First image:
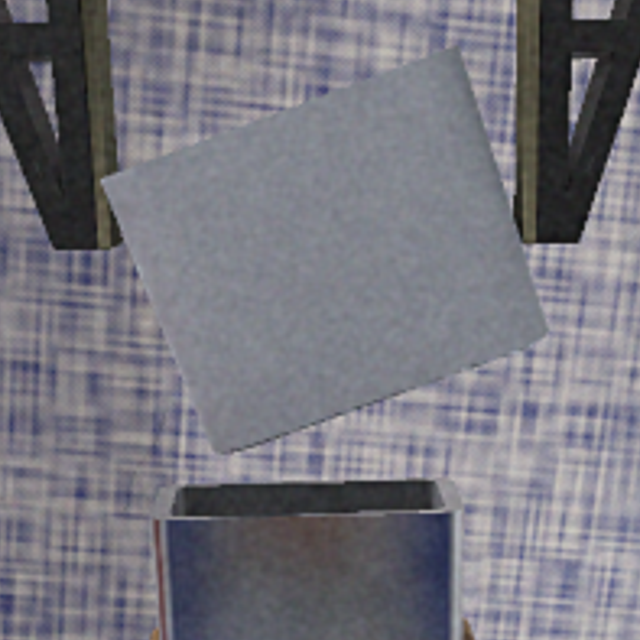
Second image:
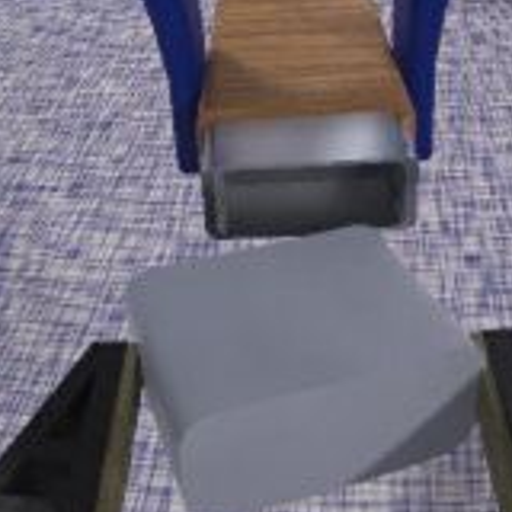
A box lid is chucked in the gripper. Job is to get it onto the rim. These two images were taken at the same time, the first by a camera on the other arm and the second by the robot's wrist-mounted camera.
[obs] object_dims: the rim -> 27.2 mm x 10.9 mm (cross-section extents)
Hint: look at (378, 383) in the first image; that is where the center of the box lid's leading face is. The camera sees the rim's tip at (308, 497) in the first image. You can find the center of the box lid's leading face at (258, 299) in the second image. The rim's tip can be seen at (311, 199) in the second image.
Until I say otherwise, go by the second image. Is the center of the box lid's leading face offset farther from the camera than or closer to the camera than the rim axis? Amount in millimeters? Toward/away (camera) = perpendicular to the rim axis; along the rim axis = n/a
9 mm farther

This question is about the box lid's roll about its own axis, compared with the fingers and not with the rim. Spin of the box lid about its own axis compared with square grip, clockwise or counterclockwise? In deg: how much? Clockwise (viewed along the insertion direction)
0°

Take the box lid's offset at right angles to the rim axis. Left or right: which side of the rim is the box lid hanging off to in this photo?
left

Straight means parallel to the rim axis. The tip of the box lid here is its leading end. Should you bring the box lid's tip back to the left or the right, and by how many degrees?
The right, 19°

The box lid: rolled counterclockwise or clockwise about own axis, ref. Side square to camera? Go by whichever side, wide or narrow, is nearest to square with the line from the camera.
clockwise

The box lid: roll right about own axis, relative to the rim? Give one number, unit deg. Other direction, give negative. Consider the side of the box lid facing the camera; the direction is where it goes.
2

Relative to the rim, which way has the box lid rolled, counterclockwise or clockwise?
clockwise
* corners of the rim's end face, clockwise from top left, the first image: (160, 484), (452, 476), (466, 511), (148, 520)
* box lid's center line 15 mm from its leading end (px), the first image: (322, 230)
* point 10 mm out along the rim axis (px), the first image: (304, 387)
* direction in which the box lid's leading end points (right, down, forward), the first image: [0.33, 0.89, 0.31]
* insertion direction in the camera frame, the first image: [0.01, 0.95, 0.32]
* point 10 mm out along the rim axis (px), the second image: (314, 242)
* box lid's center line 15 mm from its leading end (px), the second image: (302, 374)
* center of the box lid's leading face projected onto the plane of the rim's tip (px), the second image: (259, 262)
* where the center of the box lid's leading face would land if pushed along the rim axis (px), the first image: (379, 467)
